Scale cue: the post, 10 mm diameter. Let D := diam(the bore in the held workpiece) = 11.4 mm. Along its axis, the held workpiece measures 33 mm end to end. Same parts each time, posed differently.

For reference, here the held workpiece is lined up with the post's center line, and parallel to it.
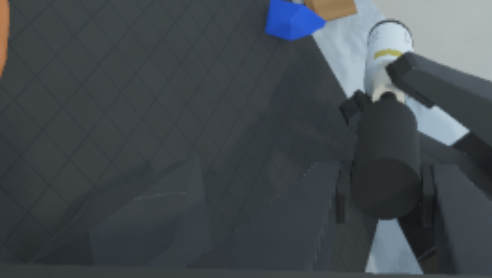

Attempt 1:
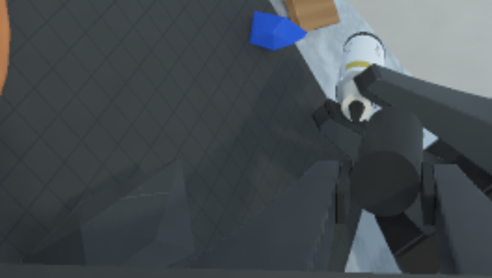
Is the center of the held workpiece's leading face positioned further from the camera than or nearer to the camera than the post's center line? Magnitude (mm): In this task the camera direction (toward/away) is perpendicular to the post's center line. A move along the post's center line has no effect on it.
7.5 mm nearer

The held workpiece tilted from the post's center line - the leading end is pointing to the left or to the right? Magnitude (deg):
3.9 degrees right

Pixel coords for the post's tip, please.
[355, 117]

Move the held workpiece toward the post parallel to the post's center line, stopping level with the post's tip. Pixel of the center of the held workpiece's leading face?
[394, 96]

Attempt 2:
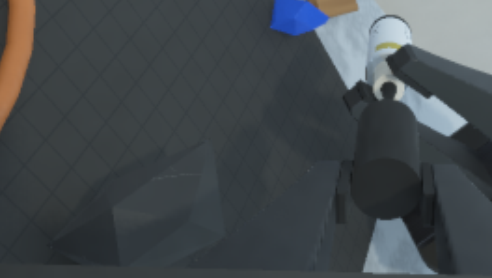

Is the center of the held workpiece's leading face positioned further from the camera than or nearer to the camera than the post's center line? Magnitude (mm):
1.7 mm nearer

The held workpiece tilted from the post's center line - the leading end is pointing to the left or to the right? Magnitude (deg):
0.0 degrees

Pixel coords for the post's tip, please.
[388, 99]

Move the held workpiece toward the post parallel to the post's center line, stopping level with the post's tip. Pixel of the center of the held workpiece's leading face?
[388, 93]

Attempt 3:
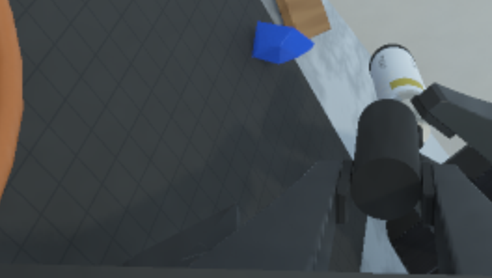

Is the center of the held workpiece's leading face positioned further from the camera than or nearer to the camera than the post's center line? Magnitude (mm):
8.0 mm nearer

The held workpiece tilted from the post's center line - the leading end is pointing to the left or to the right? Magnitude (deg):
6.4 degrees right

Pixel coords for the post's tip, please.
[417, 144]

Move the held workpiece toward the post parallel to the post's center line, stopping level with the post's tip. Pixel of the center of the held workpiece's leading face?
[387, 124]

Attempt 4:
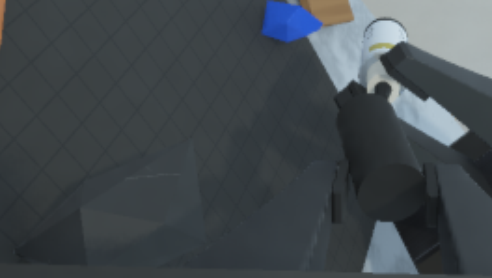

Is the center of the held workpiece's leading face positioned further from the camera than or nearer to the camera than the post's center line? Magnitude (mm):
1.2 mm further

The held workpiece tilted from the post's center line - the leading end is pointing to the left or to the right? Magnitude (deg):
12.5 degrees left

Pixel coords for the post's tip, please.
[382, 99]

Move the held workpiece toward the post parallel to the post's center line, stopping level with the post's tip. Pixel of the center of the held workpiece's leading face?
[367, 102]

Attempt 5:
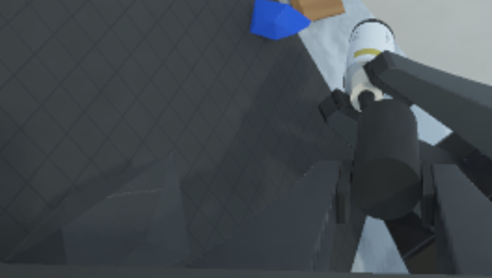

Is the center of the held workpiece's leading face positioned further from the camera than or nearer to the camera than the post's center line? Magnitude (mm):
0.6 mm nearer

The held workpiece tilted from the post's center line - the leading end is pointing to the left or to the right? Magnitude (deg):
0.0 degrees

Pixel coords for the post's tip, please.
[365, 108]

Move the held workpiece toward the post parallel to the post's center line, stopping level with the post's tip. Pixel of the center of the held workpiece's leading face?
[388, 108]

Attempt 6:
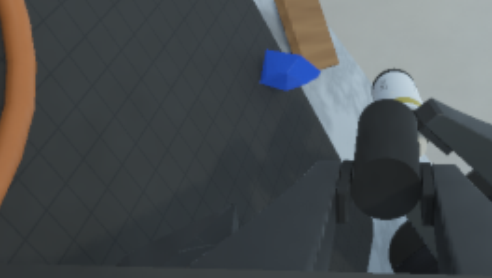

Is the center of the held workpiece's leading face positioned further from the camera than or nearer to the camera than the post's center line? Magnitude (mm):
12.3 mm nearer

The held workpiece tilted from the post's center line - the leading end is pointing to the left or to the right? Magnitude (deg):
6.3 degrees right

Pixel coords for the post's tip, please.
[414, 156]

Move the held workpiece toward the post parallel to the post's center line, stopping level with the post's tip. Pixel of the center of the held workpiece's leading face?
[386, 119]

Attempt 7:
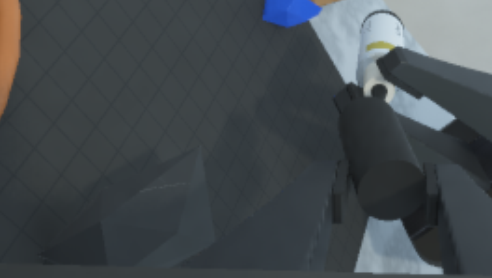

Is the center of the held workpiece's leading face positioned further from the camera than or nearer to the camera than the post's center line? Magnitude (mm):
4.1 mm nearer

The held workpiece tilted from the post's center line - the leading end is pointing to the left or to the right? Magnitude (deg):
11.5 degrees left

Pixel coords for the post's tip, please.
[378, 102]

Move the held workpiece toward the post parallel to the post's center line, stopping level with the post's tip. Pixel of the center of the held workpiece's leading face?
[370, 88]
